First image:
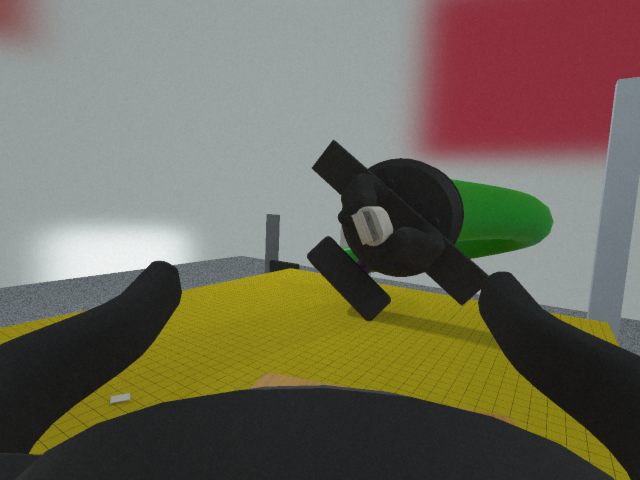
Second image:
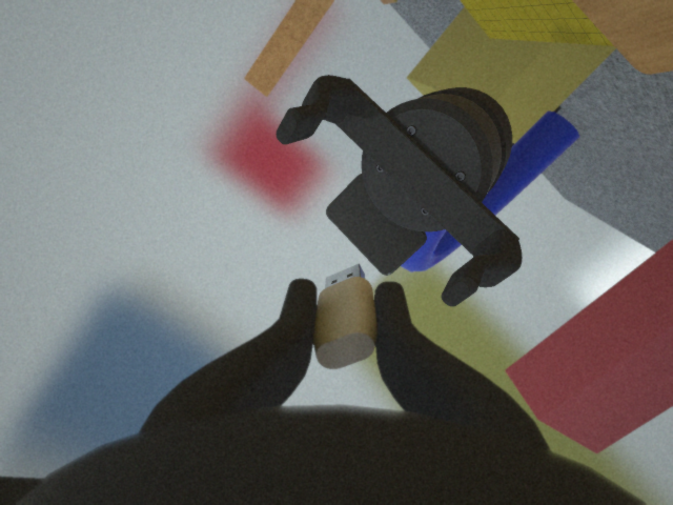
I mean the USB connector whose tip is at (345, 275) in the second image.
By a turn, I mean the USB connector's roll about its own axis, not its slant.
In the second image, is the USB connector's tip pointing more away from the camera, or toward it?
Away
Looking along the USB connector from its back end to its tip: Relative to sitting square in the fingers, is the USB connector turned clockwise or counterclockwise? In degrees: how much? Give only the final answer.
27° counterclockwise
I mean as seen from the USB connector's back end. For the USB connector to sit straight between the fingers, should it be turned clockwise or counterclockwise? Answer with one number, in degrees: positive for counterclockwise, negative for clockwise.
-27
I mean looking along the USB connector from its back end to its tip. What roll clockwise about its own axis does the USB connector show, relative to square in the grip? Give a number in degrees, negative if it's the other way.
-27
